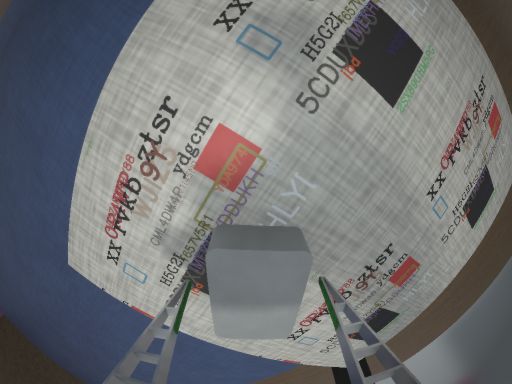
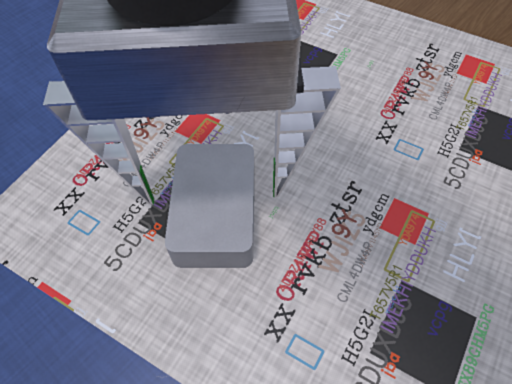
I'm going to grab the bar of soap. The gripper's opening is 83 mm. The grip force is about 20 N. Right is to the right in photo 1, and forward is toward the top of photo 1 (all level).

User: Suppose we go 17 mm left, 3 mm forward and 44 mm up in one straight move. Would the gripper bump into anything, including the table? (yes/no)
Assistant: no
